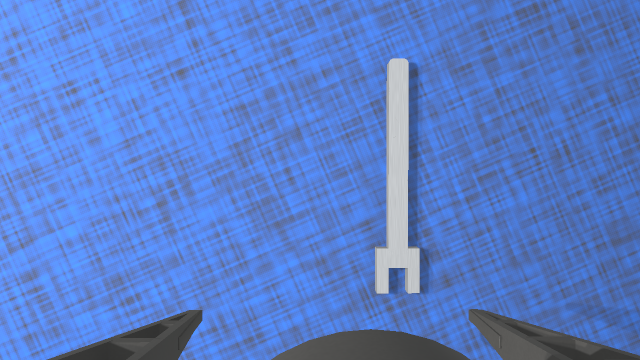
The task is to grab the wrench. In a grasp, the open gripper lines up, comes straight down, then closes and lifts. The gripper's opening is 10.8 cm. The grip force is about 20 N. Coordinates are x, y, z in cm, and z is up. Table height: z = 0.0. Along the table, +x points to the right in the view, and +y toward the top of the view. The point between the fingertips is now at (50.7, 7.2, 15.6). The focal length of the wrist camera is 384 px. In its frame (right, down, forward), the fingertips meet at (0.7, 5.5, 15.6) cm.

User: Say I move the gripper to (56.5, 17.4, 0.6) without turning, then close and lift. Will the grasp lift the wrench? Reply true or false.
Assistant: true

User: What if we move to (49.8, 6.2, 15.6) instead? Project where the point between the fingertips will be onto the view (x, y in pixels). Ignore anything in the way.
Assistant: (312, 339)

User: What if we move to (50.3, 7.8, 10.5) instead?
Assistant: (322, 268)
